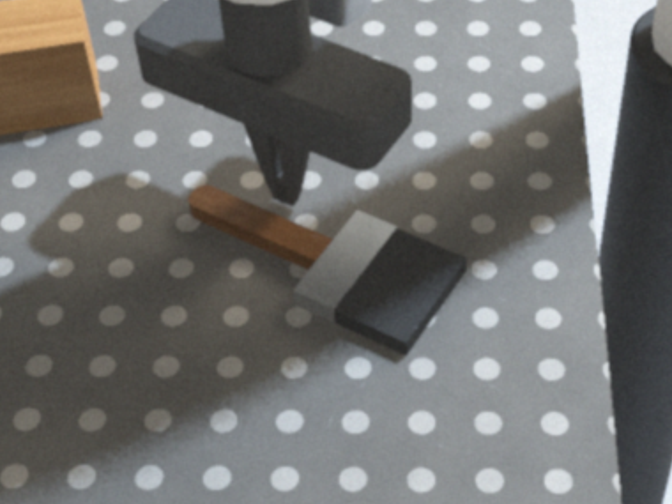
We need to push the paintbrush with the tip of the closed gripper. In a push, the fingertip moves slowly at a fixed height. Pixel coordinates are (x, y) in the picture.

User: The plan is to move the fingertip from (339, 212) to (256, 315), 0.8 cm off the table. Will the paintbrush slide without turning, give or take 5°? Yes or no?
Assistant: No
